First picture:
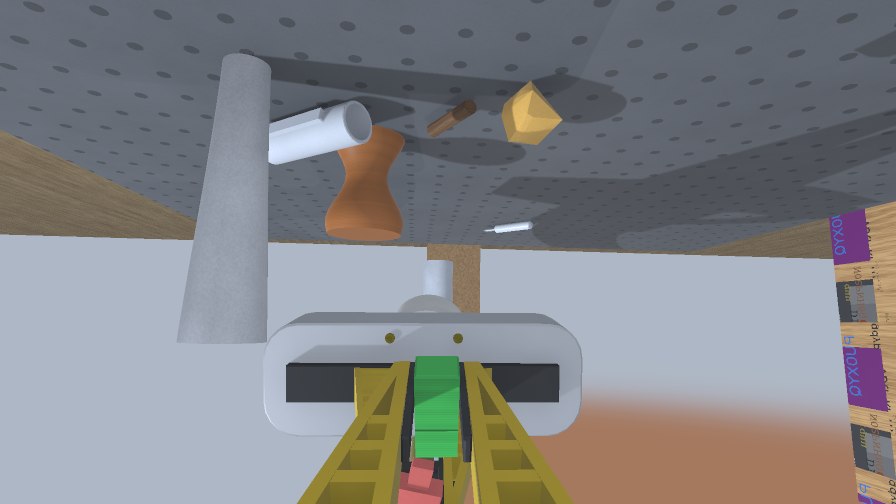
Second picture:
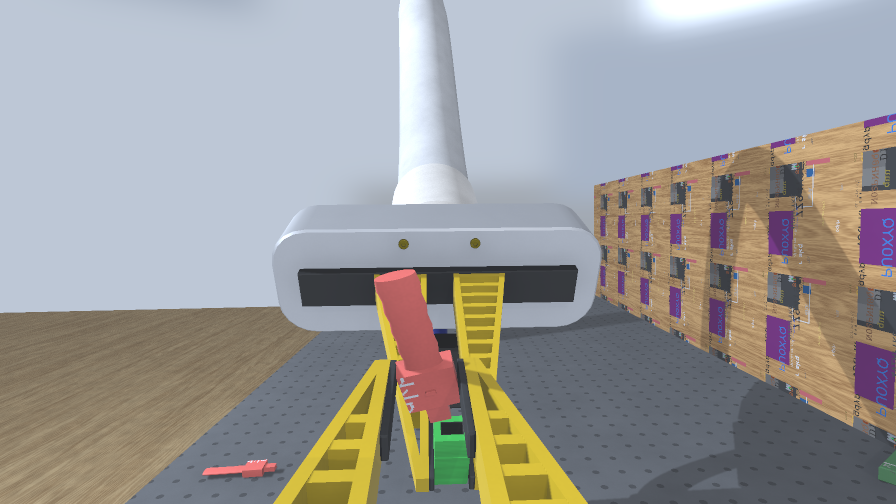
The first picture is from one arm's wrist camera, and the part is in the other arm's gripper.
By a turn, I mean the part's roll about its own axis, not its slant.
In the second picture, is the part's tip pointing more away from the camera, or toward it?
away
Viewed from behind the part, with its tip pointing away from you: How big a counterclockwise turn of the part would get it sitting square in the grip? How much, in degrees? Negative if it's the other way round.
-4
